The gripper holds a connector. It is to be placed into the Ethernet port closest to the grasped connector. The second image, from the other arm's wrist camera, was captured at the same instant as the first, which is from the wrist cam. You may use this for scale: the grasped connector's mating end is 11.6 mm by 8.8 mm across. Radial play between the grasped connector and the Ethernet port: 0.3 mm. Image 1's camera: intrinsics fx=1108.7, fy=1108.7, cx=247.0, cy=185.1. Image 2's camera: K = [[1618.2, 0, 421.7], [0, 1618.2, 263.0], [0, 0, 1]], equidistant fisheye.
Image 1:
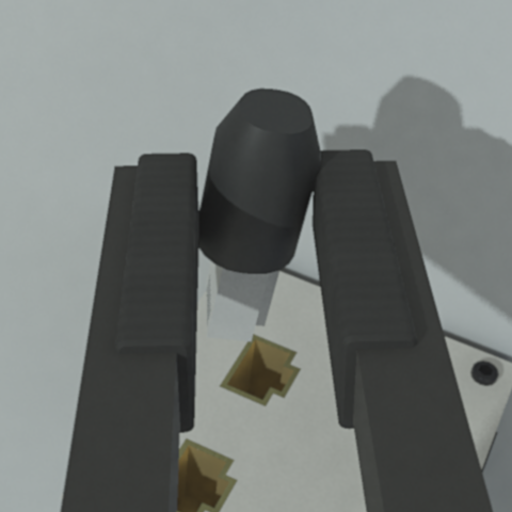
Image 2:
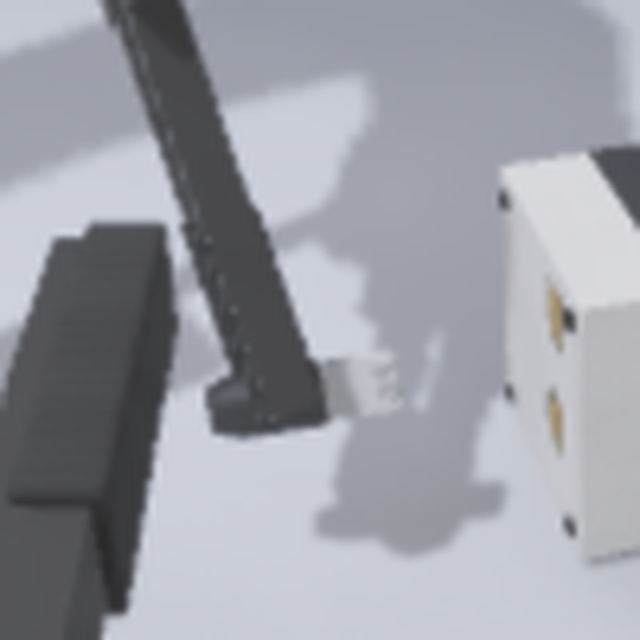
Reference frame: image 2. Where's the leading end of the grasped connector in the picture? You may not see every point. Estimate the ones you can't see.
(395, 378)
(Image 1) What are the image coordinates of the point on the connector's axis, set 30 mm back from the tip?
(264, 161)
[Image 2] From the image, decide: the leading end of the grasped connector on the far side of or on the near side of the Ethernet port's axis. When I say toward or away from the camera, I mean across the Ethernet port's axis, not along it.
Far side
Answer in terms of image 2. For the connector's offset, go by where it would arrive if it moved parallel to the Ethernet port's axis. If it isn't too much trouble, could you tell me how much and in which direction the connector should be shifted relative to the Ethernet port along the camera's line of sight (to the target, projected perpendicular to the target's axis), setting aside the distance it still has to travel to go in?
5.1 mm toward the camera
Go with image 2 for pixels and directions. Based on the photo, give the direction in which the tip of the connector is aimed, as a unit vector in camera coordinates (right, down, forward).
[0.98, -0.17, 0.05]
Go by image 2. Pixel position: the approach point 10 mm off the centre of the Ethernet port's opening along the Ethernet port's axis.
(508, 324)
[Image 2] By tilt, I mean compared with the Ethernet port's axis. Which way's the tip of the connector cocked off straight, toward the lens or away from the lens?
Toward
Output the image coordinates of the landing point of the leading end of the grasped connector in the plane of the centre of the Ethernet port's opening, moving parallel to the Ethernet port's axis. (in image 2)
(555, 350)
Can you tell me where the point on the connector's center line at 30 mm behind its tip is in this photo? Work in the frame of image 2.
(250, 403)
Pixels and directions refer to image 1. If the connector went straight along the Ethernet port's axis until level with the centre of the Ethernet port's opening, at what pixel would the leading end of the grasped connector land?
(214, 443)
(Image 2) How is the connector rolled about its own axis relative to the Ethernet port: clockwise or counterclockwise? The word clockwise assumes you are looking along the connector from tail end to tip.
Counterclockwise
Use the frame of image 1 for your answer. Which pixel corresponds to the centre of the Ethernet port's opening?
(190, 480)
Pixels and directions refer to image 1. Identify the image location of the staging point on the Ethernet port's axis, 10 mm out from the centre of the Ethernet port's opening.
(193, 445)
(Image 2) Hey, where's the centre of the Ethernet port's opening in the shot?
(555, 316)
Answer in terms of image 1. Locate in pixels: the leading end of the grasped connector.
(228, 311)
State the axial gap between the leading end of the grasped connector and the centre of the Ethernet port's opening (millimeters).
33.8 mm
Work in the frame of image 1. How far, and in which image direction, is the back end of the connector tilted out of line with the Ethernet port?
5° to the right
